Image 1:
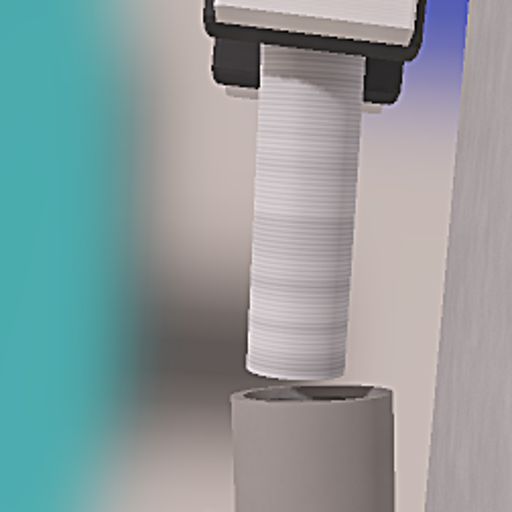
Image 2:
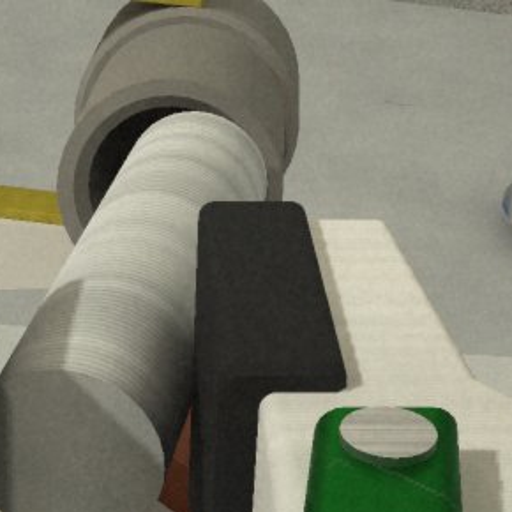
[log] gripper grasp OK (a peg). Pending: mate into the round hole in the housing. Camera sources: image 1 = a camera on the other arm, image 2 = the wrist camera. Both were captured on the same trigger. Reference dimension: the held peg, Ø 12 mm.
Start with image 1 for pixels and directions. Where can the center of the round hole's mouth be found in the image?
(312, 393)
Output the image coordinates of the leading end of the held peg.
(295, 370)
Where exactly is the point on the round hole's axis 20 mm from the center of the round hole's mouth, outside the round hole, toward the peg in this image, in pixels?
(307, 225)
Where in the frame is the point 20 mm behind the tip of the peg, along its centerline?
(305, 204)
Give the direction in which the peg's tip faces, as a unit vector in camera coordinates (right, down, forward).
[-0.06, 0.97, 0.24]
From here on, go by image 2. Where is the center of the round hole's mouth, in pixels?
(169, 191)
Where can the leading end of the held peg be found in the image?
(196, 180)
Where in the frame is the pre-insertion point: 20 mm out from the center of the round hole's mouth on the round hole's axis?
(151, 265)
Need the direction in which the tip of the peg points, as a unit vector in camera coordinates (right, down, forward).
[0.22, -0.48, 0.85]
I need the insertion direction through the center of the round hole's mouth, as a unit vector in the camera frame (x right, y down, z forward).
[0.11, -0.41, 0.90]
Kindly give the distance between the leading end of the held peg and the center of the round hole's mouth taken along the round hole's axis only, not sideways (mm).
3
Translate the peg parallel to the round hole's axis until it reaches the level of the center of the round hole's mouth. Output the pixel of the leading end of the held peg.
(198, 171)
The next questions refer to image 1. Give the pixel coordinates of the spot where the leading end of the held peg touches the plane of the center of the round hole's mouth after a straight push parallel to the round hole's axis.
(296, 391)
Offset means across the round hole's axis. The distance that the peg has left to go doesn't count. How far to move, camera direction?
2 mm toward the camera.
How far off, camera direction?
2 mm too far from the camera.
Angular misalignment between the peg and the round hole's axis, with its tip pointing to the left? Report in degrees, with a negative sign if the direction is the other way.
5
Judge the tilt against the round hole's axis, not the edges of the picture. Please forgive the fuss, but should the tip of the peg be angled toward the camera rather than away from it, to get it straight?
Yes
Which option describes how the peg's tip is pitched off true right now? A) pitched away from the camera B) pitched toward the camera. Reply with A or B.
A
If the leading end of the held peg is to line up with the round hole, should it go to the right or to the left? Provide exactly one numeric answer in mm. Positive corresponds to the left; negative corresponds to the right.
-2
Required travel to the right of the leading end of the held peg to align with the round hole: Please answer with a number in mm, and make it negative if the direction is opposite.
2
